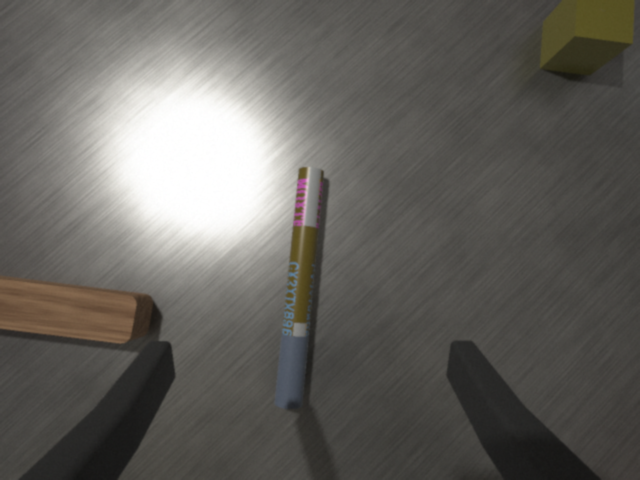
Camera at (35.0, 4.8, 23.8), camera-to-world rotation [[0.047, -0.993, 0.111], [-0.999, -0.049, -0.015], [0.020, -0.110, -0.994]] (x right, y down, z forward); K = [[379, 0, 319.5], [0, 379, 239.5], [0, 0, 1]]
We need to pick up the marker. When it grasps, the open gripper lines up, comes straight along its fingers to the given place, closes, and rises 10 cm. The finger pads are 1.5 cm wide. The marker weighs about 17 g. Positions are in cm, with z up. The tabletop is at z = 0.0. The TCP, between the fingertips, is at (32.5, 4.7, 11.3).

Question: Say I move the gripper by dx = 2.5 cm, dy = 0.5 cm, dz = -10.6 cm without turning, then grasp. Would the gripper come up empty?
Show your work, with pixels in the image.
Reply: Open fingertips: (232, 280) and (378, 280)
Their height above the table: 0.7 cm
Way in: clear.
The fingers overlap it by 1.3 cm from their tips.
Width at the pads: 1.6 cm
Once gripped, the pads press on it about 5° from head-on.
Weight: about 17 g
Center of mass: (300, 284)
The pads can hold that.
Answer: No.
